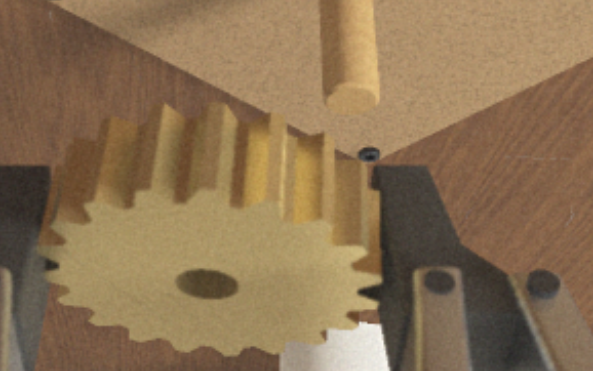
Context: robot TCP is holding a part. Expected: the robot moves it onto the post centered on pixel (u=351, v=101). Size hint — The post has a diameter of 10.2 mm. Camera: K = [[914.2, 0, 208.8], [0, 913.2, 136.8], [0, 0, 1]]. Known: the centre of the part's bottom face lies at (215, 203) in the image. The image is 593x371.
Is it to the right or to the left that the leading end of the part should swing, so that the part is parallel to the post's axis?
Left
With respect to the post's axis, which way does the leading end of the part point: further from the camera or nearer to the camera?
Further
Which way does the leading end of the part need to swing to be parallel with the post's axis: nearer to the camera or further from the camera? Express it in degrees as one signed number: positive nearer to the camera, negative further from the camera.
+5
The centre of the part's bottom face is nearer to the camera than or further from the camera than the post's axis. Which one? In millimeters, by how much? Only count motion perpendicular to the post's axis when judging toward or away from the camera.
Further, 1.9 mm
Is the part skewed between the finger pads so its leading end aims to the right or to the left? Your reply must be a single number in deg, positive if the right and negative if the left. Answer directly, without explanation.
+5
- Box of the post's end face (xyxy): [326, 87, 376, 115]
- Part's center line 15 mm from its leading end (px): (207, 281)
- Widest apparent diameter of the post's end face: 50 px
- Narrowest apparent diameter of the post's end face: 27 px
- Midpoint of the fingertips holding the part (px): (211, 201)
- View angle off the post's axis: 56°
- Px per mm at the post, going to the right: 5.6
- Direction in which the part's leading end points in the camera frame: [0.09, -0.80, 0.59]
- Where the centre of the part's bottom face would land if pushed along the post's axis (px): (218, 109)
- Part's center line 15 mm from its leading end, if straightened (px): (213, 284)
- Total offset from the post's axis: 24.3 mm
